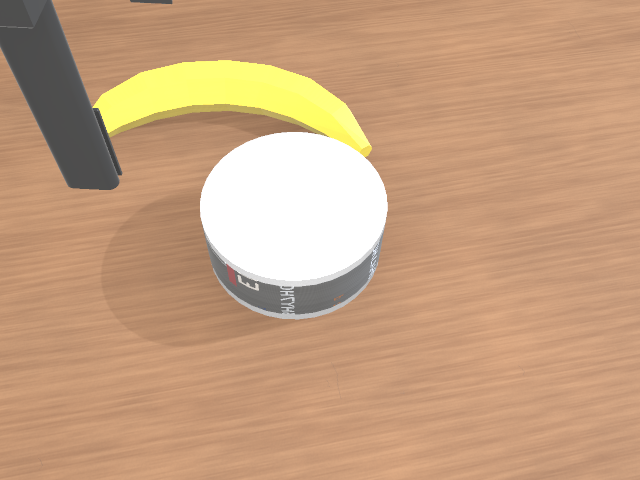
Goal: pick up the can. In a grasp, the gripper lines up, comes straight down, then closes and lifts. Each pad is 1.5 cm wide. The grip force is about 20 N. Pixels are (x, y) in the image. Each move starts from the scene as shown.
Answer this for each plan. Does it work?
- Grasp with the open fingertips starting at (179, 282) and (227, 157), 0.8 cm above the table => No.
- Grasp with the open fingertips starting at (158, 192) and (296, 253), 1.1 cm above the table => No.
